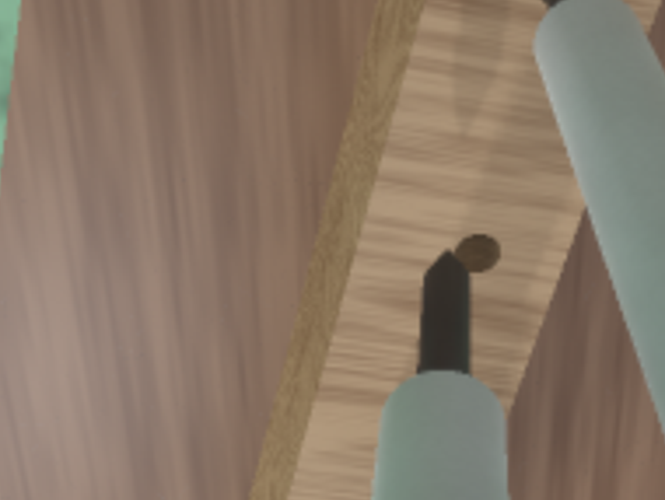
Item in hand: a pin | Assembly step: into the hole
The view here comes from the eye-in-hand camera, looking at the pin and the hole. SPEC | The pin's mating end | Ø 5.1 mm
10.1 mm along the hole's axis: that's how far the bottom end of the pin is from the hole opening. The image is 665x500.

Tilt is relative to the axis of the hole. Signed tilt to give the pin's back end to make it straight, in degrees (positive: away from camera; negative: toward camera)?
+13°

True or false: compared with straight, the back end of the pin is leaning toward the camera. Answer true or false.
true

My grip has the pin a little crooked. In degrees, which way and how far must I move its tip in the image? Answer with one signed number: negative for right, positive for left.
5°

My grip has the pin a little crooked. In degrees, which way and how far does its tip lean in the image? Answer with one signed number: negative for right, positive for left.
-5°

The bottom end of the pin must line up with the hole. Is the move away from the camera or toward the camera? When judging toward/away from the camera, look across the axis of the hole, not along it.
Away

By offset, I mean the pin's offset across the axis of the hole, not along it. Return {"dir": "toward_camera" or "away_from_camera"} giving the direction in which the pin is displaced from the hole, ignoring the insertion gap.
{"dir": "toward_camera"}
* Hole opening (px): [477, 253]
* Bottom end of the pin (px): [448, 252]
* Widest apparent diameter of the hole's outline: 48 px
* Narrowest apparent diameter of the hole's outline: 38 px
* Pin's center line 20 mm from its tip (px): [445, 336]
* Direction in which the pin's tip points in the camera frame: [0.00, -0.37, 0.93]
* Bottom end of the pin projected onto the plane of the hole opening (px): [438, 201]
